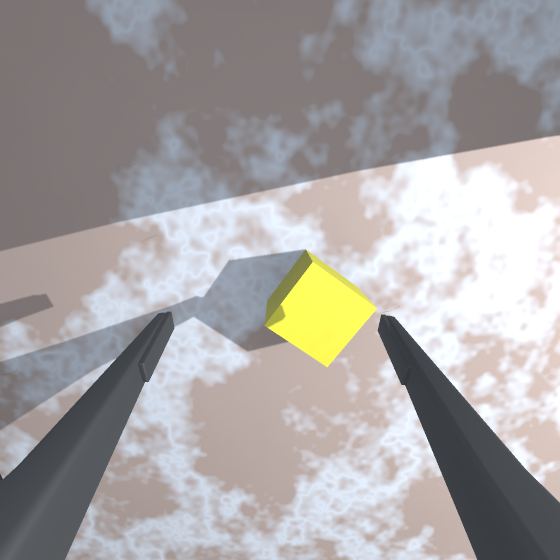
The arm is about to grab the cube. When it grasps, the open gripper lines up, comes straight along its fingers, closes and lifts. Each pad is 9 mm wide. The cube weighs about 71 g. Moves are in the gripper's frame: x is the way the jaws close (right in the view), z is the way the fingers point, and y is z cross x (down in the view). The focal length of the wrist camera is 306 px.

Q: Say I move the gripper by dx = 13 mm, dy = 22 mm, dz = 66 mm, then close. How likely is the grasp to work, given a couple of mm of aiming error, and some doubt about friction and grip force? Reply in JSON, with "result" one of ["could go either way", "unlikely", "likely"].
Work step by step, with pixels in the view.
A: Open fingertips: [231, 284] and [364, 286]
Their height above the table: 9 mm
Way in: clear.
The fingers overlap it by 36 mm from their tips.
Width at the pads: 55 mm
Once gripped, the pads press on it about 10° from head-on.
Weight: about 71 g
Center of mass: [315, 303]
The pads can hold that.
Answer: {"result": "likely"}

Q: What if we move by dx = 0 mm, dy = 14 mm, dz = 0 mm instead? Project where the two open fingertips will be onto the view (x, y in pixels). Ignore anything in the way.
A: [178, 346] and [373, 349]

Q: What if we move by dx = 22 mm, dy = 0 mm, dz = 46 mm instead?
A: [240, 268] and [396, 271]

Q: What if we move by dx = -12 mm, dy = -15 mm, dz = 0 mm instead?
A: [135, 286] and [355, 289]

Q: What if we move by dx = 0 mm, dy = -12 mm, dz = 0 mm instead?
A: [168, 295] and [384, 298]

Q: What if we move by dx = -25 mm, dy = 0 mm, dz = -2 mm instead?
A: [109, 320] and [318, 323]

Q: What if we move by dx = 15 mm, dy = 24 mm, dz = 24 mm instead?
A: [224, 329] and [386, 331]

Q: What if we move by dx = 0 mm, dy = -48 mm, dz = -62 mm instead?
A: [3, 309] and [545, 316]
